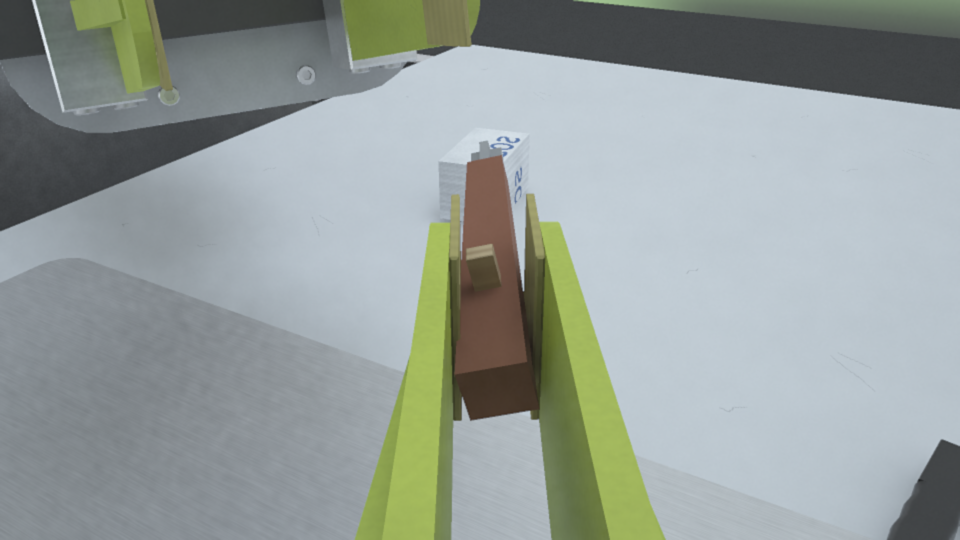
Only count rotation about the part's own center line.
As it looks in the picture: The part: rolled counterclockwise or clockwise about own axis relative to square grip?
counterclockwise
